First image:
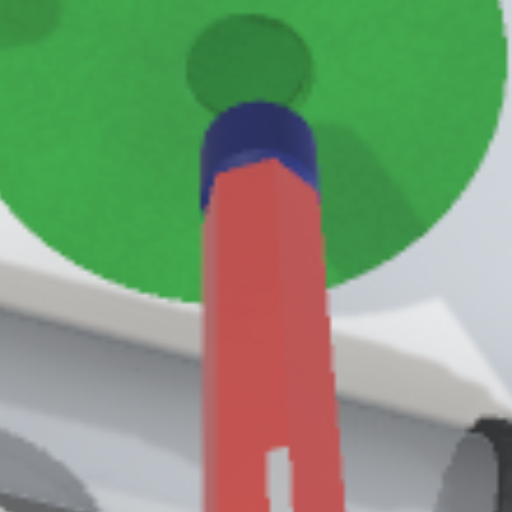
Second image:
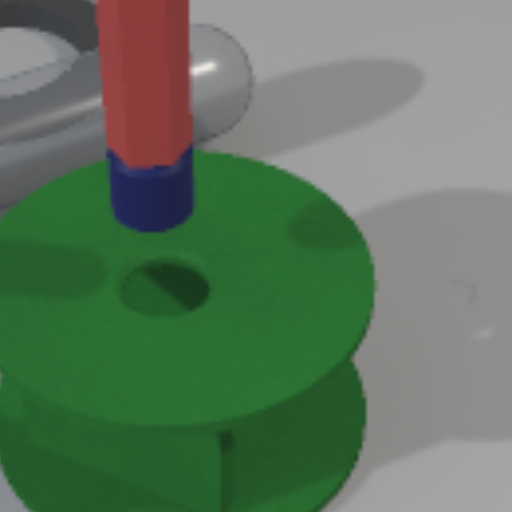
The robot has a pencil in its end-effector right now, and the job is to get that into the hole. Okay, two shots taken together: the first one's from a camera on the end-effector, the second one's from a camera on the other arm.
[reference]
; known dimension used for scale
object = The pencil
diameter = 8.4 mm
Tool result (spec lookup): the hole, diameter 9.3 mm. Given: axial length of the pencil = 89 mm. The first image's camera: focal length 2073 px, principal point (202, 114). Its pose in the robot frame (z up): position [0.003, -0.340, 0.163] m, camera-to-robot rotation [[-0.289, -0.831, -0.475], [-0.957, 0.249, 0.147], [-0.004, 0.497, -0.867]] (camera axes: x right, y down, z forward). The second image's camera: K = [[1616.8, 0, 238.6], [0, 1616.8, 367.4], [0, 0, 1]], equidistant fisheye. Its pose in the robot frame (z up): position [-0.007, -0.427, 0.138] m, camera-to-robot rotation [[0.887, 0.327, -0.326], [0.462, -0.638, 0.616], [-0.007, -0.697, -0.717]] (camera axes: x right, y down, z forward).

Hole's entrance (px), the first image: (245, 74)

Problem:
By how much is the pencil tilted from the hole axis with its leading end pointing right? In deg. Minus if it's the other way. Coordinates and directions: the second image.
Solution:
0
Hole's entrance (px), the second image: (165, 282)
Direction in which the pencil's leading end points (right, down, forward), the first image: [0.00, -0.50, 0.87]
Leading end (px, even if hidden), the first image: (258, 144)

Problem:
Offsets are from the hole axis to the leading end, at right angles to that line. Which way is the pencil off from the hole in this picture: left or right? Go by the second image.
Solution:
left

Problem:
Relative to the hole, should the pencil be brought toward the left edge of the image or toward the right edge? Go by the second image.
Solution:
It should be brought toward the right edge.
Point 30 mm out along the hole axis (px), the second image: (153, 46)
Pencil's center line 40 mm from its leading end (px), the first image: (272, 502)
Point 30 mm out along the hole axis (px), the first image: (252, 295)
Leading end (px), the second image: (153, 212)
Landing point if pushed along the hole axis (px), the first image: (255, 79)
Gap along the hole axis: 9.9 mm
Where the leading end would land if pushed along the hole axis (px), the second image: (157, 284)
